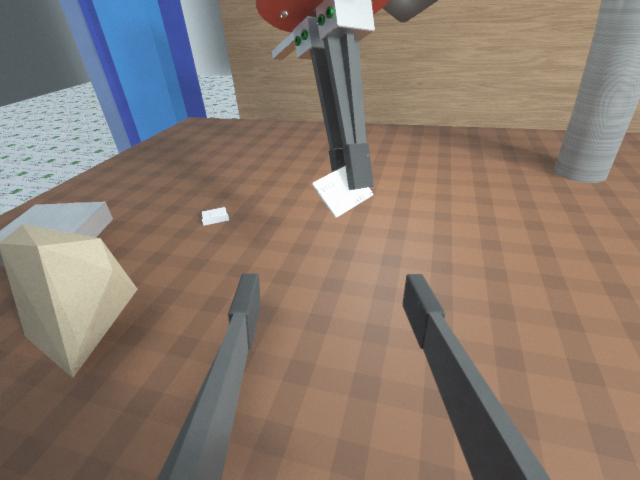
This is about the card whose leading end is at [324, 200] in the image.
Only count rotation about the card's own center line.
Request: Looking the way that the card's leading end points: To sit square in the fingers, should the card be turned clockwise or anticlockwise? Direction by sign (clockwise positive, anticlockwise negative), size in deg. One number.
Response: -24
